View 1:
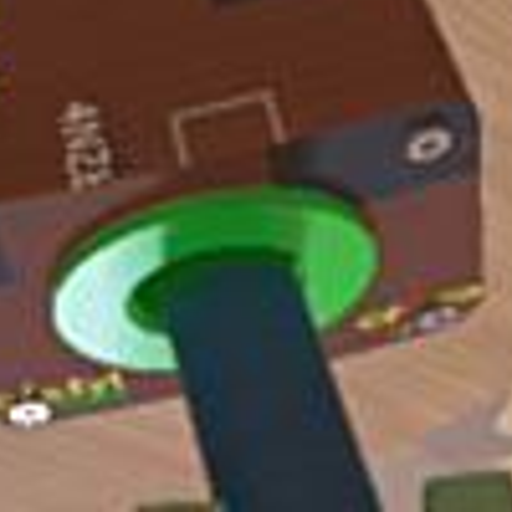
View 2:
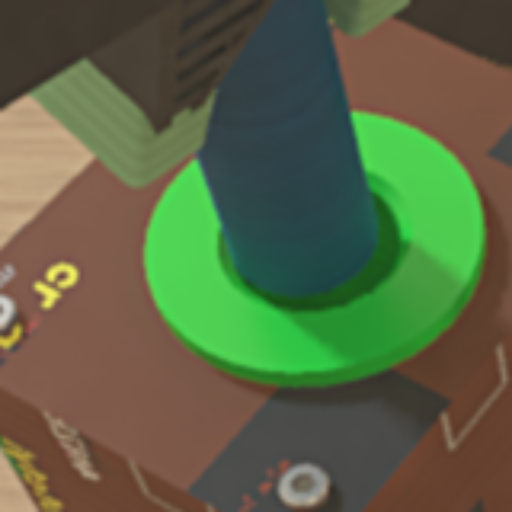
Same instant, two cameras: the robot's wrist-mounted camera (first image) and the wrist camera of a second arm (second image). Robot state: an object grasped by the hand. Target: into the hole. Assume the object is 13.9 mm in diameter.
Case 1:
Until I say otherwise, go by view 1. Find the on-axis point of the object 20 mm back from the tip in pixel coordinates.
(284, 468)
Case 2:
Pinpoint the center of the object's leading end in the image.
(232, 302)
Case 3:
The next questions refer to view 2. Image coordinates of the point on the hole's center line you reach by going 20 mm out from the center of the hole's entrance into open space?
(272, 87)
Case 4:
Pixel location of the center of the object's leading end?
(303, 235)
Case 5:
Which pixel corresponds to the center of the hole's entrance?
(315, 235)
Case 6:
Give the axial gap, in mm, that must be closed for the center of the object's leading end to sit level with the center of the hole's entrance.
1.4 mm
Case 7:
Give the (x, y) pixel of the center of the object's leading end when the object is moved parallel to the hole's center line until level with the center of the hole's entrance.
(306, 244)
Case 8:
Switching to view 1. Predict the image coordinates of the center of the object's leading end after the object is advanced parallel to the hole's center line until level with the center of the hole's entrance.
(229, 291)
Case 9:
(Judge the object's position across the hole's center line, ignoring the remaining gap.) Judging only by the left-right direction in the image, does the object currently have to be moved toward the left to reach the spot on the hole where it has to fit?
Yes
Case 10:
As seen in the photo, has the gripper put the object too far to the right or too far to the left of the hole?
It has put it too far to the right.
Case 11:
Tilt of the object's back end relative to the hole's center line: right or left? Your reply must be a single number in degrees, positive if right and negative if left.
1
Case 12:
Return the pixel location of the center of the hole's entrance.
(217, 294)
